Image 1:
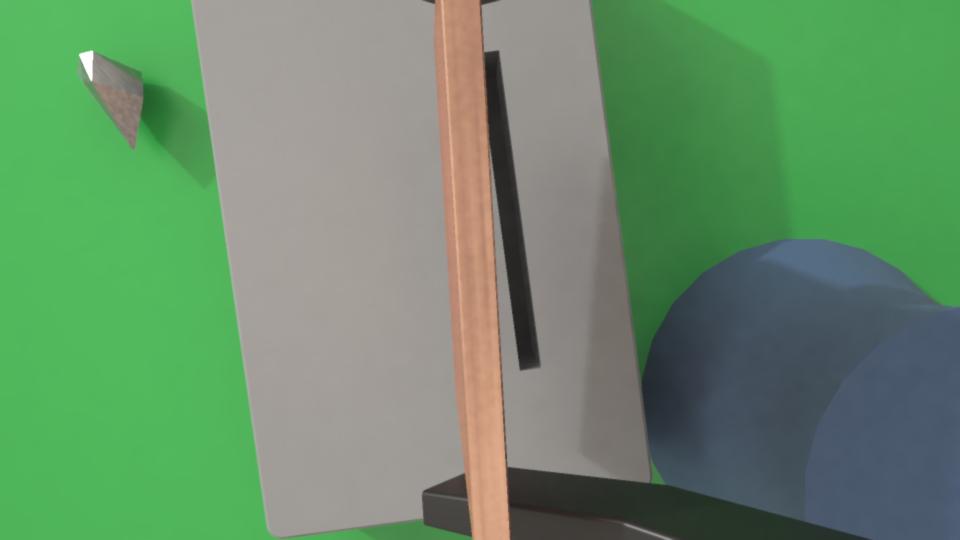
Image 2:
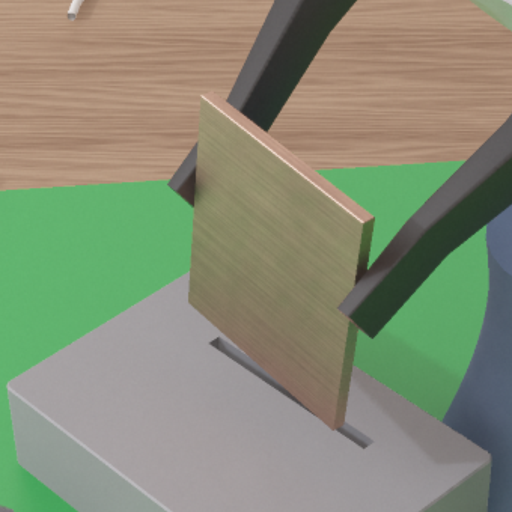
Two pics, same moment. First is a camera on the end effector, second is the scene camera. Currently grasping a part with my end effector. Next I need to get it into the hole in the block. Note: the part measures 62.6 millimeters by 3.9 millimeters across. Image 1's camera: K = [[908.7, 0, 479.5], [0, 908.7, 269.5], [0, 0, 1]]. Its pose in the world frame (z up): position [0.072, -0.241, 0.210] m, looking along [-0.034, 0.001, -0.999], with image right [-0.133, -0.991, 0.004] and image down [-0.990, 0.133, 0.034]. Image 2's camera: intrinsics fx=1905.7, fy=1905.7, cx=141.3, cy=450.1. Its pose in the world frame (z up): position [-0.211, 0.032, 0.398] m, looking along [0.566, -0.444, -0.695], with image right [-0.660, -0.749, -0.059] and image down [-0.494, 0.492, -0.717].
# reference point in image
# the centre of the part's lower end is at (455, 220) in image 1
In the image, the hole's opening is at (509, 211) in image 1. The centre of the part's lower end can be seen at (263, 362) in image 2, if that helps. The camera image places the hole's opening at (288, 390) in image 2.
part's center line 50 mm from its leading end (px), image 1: (467, 244)
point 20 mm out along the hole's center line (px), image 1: (513, 207)
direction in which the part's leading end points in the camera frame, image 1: [-0.06, -0.11, 0.99]
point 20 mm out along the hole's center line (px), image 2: (288, 337)
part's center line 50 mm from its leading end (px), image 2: (278, 221)
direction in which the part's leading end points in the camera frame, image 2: [-0.03, 0.69, 0.72]
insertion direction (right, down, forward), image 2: [0.06, 0.72, 0.69]
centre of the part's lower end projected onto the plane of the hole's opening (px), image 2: (264, 409)
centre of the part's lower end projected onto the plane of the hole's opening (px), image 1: (457, 222)
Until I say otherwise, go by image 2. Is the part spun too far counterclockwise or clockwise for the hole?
Clockwise
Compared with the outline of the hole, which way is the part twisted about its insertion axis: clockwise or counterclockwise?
It's twisted clockwise.
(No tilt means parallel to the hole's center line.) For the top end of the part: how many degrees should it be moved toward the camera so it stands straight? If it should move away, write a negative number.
-2°
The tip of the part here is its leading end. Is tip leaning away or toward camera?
away
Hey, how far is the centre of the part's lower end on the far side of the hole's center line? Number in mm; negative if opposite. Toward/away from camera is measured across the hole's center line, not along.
-7.7
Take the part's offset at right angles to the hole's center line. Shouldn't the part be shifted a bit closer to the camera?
No
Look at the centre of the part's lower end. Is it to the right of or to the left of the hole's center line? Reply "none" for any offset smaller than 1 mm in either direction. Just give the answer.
left
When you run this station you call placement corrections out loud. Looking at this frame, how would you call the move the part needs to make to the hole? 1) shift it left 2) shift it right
2
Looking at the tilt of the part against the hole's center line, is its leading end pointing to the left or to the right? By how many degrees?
left, 5°
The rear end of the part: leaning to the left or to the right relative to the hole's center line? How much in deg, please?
right, 5°
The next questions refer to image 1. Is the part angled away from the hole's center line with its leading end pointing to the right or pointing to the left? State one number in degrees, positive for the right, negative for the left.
-3
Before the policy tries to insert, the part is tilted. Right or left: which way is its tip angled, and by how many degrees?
Left, 3 degrees
